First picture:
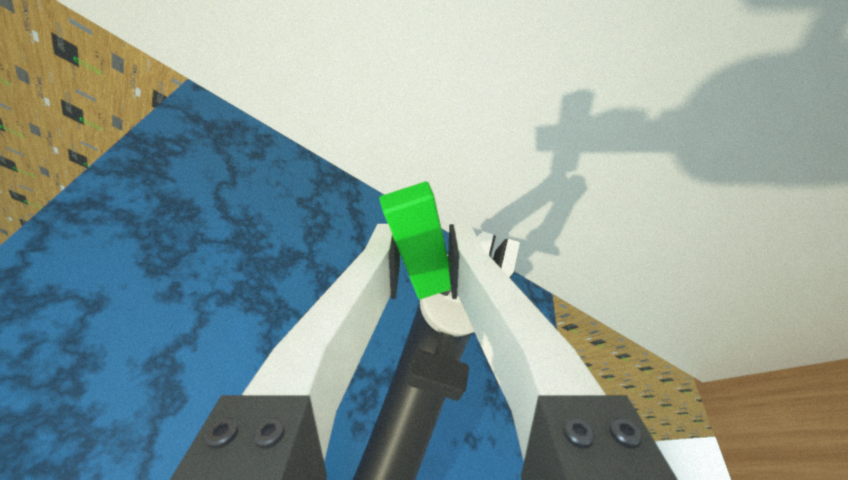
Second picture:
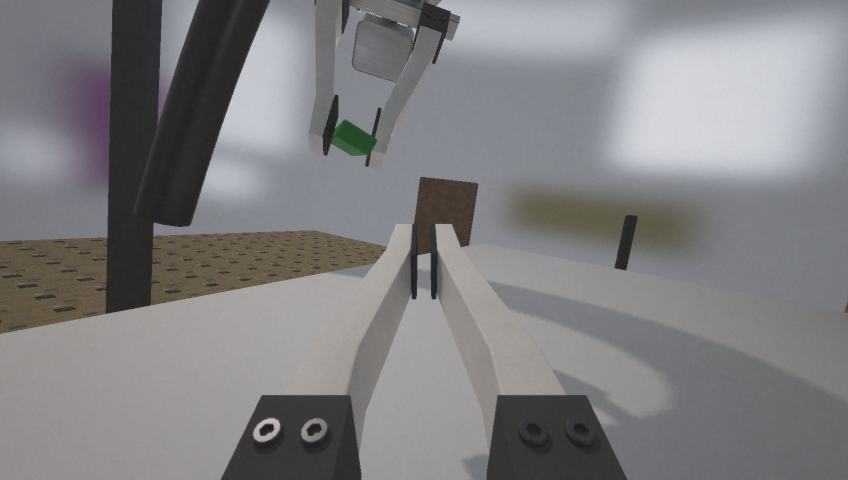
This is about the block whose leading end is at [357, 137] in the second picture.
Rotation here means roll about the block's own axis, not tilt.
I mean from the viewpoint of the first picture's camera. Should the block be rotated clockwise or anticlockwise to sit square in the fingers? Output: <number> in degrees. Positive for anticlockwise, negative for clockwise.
-16
